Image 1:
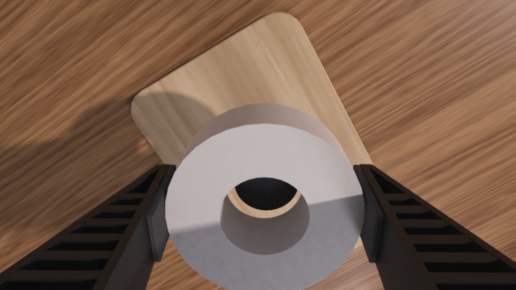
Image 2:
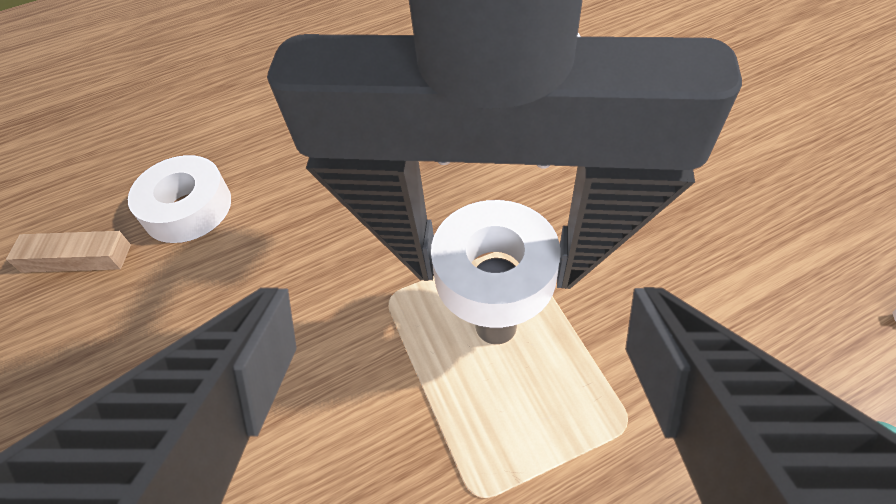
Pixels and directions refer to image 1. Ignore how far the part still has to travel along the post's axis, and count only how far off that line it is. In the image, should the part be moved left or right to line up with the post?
Right

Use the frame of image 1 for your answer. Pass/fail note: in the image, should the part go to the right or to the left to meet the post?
To the right

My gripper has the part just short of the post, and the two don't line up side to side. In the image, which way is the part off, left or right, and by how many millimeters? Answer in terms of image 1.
Left, 1 mm
